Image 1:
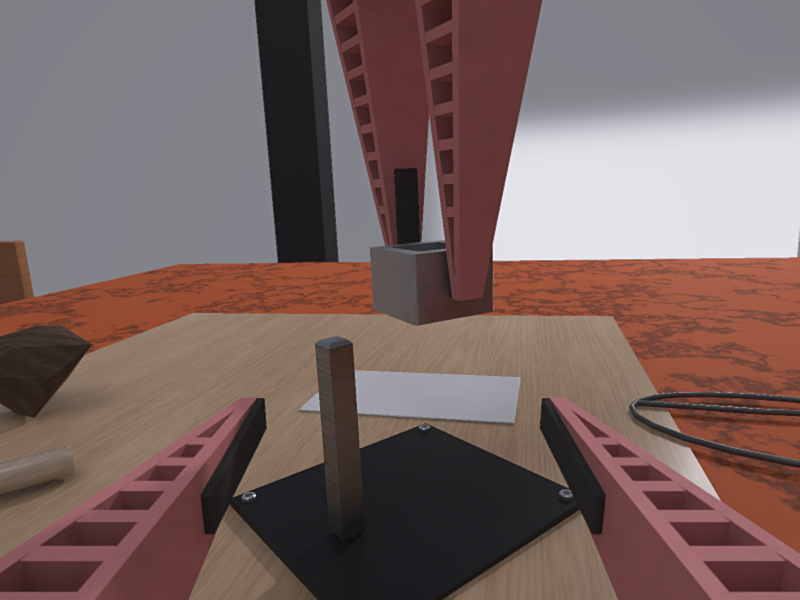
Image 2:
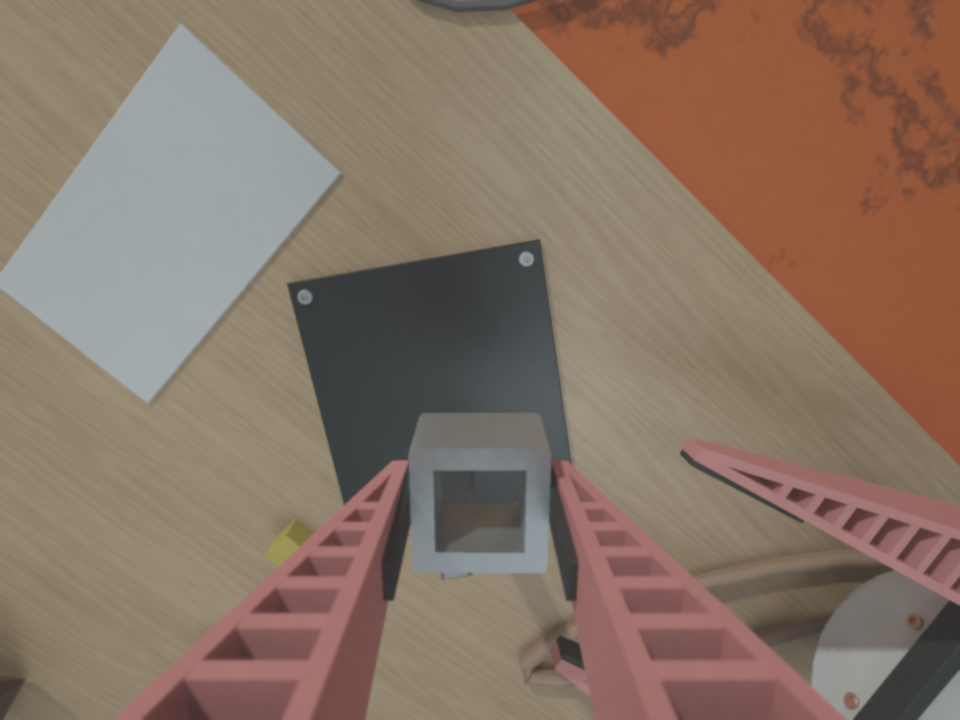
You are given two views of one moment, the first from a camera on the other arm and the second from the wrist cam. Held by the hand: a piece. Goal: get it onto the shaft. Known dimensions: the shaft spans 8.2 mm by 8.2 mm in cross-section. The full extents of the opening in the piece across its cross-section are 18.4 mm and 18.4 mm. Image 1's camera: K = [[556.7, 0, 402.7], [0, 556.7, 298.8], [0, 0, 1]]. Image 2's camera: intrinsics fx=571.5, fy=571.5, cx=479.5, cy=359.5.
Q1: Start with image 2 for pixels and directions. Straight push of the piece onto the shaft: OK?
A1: Not yet. Roll the piece 10° anticlockwise, as seen from its tail end. Shift the piece 5.3 mm to the left and 30.6 mm away from the viewer. Then push it straight on.
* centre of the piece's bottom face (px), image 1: (431, 310)
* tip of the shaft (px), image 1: (333, 339)
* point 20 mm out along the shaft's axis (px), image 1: (328, 273)
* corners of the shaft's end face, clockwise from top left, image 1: (319, 339), (336, 335), (347, 339), (330, 343)
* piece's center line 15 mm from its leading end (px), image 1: (430, 262)
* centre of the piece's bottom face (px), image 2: (480, 468)
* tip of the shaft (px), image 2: (454, 567)
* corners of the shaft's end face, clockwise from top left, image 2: (440, 558), (463, 555), (467, 575), (444, 578)
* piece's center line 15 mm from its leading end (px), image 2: (479, 500)
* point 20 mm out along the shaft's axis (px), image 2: (450, 621)
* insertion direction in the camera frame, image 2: [0.00, -0.26, 0.97]
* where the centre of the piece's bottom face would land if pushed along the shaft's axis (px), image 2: (480, 458)
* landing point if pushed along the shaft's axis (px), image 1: (432, 327)
